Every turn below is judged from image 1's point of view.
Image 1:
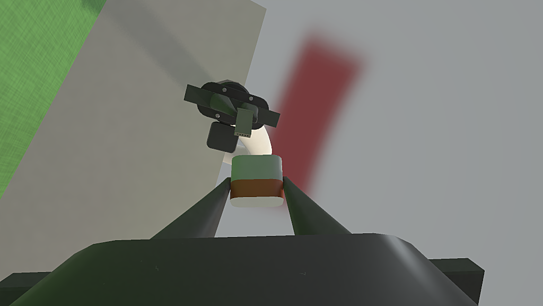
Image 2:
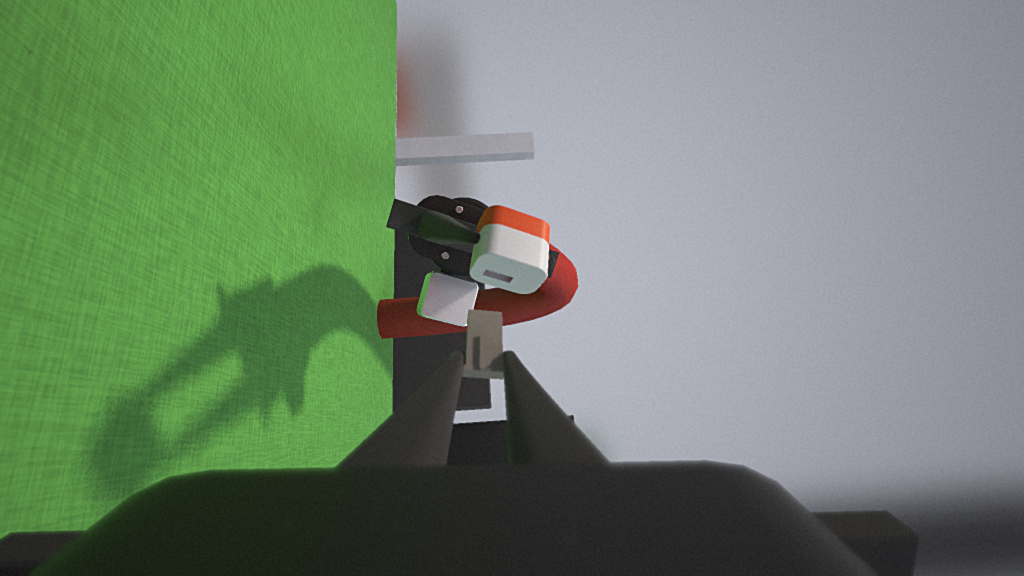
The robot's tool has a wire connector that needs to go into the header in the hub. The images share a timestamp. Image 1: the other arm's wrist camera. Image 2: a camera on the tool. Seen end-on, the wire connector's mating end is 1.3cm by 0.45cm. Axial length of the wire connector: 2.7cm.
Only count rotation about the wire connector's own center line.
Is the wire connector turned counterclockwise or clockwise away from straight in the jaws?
counterclockwise
